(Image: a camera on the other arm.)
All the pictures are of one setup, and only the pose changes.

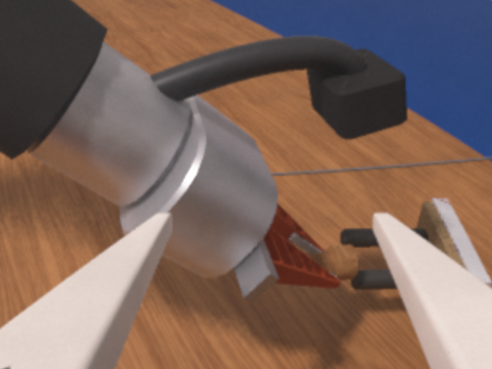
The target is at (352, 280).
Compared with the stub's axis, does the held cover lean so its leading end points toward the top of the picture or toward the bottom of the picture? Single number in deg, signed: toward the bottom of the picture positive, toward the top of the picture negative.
-3.3
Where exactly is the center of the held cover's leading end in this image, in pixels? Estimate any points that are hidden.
(350, 262)
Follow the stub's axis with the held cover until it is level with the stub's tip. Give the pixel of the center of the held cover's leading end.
(356, 262)
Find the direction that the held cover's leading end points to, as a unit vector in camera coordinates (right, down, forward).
[0.95, -0.04, 0.30]
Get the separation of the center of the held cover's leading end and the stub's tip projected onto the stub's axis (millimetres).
3.1 mm

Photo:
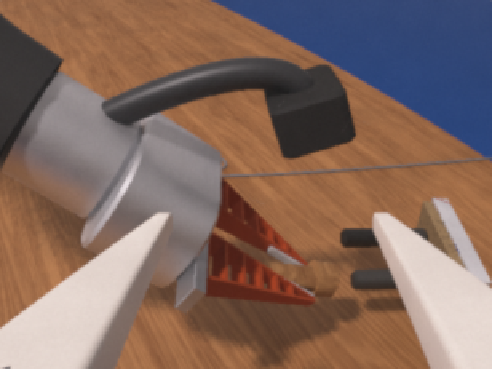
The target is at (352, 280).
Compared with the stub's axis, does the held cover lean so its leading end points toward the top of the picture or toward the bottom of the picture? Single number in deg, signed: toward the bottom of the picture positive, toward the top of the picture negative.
6.5
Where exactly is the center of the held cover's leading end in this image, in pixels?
(330, 280)
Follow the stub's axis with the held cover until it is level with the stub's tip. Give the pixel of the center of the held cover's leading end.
(354, 279)
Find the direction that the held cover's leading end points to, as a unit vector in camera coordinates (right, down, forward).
[0.92, 0.14, 0.38]
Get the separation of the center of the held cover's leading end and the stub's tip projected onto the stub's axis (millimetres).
13.5 mm
